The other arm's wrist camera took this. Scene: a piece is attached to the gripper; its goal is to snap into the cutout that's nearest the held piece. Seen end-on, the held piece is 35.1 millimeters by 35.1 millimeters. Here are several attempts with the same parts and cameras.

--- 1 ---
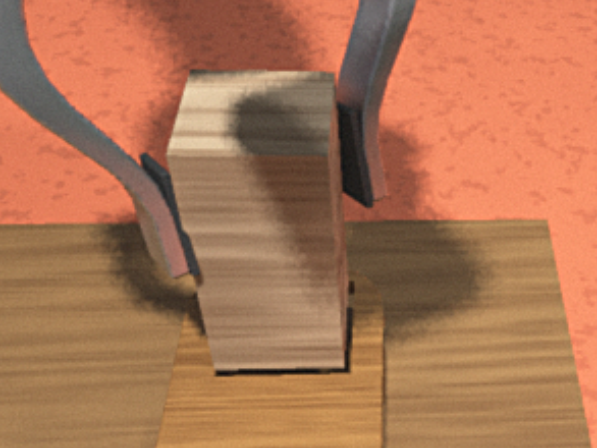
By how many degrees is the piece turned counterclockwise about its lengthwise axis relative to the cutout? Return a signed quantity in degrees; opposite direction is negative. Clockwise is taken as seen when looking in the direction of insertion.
0
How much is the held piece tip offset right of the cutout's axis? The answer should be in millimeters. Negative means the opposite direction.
-0.8
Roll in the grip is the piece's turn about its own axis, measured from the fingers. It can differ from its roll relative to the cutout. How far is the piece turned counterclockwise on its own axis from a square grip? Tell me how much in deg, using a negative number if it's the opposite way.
-32
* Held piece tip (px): (284, 322)
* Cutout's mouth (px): (288, 326)
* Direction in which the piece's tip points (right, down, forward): [-0.07, 0.71, 0.70]

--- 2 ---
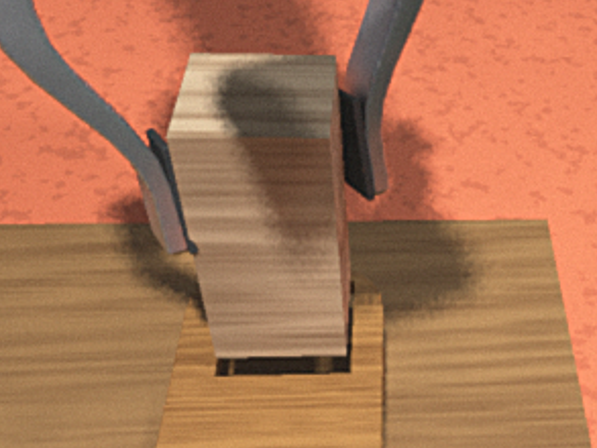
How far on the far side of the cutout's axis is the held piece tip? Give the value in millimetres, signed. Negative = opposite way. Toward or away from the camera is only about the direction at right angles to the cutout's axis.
0.9
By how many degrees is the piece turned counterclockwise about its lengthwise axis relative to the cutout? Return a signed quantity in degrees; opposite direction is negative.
0
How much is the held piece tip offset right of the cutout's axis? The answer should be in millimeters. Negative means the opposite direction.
0.1
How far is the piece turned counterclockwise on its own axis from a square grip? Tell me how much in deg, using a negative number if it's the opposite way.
-27
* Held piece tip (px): (286, 310)
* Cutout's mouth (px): (288, 326)
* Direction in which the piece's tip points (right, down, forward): [-0.07, 0.71, 0.70]

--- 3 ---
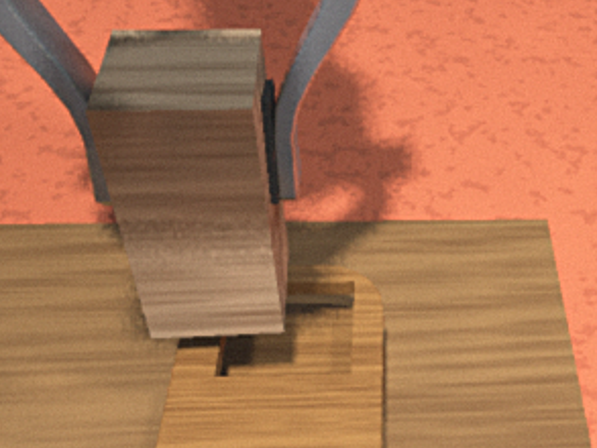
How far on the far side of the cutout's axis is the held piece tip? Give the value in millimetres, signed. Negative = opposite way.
9.2
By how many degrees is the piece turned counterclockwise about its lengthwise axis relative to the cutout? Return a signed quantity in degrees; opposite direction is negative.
2
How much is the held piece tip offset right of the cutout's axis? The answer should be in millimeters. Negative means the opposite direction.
-16.1
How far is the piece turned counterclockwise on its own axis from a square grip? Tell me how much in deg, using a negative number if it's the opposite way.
0
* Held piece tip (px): (223, 290)
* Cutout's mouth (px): (288, 326)
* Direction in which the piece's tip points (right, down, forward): [-0.07, 0.71, 0.70]

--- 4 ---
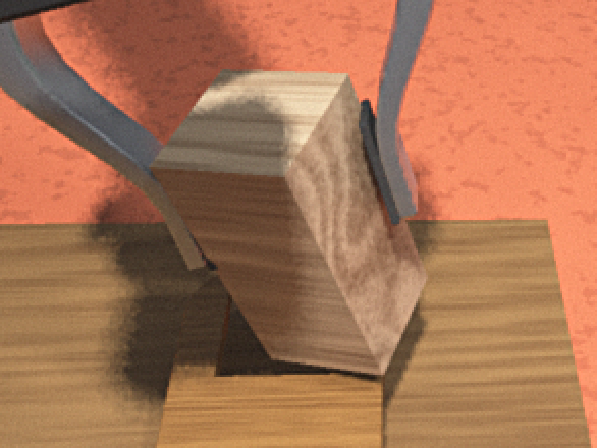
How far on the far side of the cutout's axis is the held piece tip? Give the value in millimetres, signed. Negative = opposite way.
-6.0
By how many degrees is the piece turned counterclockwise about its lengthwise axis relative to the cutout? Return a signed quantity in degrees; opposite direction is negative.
-22
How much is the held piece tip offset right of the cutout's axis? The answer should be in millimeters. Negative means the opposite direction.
17.8
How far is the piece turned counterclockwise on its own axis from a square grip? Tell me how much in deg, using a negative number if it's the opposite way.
-26
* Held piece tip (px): (350, 317)
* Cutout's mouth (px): (288, 326)
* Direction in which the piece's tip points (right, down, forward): [0.19, 0.64, 0.74]

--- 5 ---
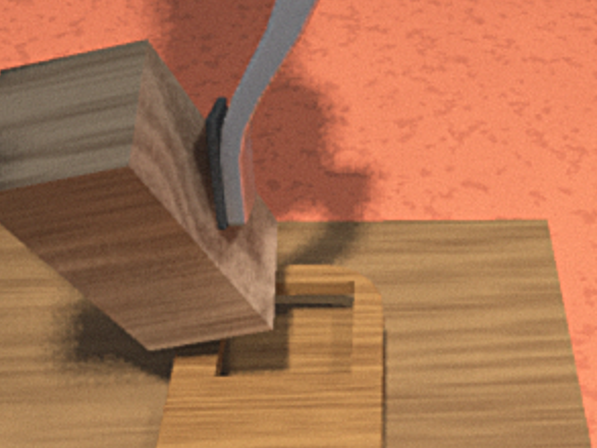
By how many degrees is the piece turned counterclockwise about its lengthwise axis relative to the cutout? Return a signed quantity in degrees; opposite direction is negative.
-1
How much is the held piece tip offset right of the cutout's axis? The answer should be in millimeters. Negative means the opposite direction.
-17.8
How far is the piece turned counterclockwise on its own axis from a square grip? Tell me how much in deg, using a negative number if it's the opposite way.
2
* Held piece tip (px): (215, 284)
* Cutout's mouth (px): (288, 326)
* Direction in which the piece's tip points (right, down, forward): [0.18, 0.48, 0.86]

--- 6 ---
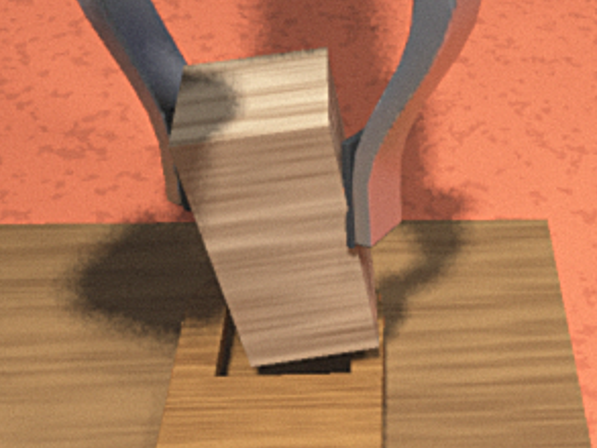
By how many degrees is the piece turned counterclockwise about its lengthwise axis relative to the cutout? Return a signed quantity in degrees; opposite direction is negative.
4
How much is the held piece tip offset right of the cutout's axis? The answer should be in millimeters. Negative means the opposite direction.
8.0
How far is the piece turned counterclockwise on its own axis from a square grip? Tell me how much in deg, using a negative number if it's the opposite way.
30
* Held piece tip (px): (315, 312)
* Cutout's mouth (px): (288, 326)
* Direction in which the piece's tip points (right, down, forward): [0.06, 0.72, 0.70]

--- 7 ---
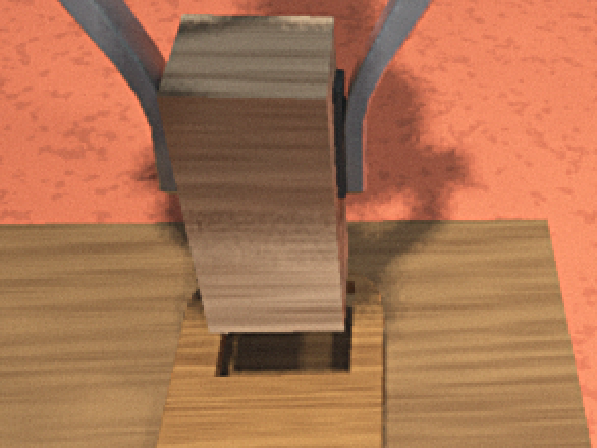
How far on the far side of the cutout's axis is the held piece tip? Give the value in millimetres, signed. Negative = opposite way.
0.0
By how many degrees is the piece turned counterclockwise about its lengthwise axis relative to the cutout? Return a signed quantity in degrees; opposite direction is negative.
0
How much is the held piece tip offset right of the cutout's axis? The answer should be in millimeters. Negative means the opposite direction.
0.0
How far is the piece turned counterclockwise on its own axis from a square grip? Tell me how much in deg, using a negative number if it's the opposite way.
0
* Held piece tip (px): (282, 285)
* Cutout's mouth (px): (288, 326)
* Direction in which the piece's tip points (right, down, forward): [-0.07, 0.71, 0.70]
